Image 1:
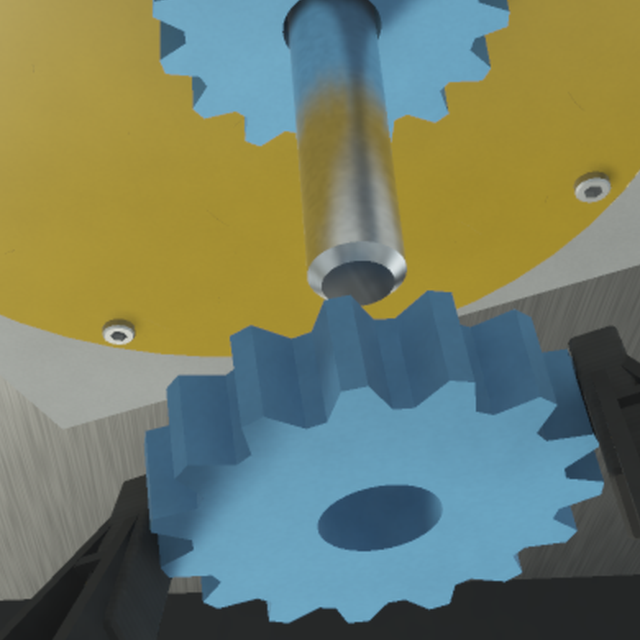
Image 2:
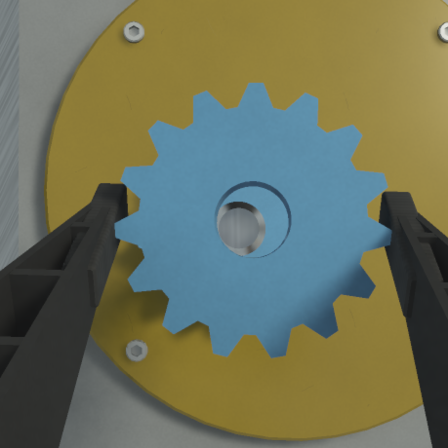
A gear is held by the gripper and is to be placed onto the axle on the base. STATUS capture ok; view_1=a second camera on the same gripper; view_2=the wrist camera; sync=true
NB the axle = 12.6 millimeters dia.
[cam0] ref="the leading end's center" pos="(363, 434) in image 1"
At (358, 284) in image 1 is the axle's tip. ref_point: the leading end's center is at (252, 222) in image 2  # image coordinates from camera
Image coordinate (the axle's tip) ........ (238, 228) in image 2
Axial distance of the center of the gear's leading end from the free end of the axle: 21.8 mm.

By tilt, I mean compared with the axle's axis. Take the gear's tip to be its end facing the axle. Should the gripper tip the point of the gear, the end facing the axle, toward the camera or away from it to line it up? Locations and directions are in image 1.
Toward the camera
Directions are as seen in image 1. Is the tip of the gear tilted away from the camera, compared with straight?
Yes
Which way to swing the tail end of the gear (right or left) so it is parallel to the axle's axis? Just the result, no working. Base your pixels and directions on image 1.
left
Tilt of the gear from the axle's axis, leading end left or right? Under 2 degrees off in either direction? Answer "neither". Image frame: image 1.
left
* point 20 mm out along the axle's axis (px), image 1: (372, 418)
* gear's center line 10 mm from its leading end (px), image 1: (377, 507)
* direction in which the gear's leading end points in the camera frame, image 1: [-0.14, -0.82, 0.55]
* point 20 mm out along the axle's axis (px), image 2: (245, 223)
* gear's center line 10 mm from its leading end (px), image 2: (252, 219)
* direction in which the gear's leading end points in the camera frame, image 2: [0.03, 0.06, 1.00]
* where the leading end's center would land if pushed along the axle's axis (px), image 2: (244, 227)
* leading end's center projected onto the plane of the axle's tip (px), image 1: (349, 287)
